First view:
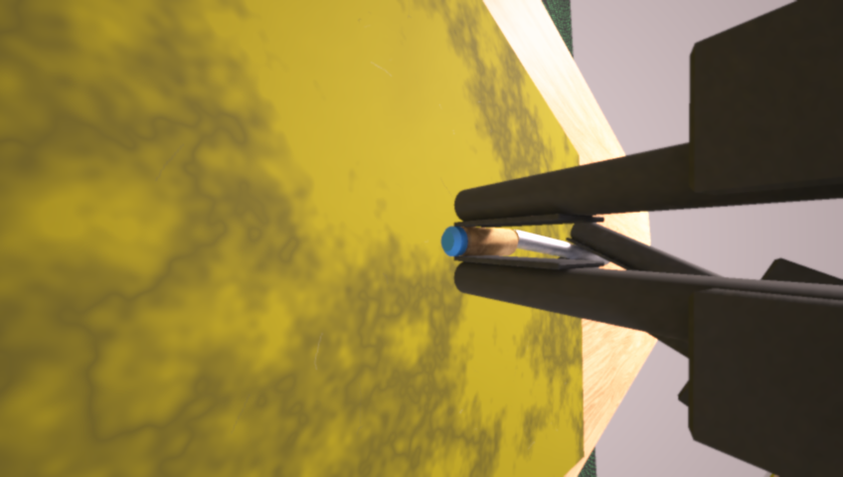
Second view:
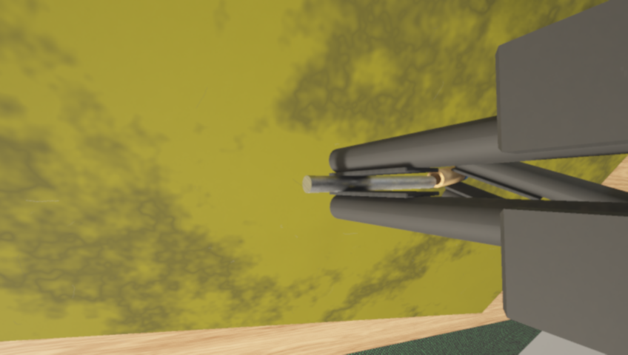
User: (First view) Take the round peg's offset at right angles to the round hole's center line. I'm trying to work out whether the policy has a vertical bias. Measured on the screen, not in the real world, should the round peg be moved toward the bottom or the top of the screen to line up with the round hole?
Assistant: Bottom
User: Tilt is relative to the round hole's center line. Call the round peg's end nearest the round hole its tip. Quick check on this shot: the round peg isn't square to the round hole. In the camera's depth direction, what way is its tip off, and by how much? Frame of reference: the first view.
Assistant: Toward the camera, 3°
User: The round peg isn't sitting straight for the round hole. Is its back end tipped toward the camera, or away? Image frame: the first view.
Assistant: Away
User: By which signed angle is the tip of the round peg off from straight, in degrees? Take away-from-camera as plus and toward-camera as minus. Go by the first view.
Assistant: -3°
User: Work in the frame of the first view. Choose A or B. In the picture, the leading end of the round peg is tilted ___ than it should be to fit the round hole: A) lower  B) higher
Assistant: B
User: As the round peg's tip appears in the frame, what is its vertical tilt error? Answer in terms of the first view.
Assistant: Tip tilted up
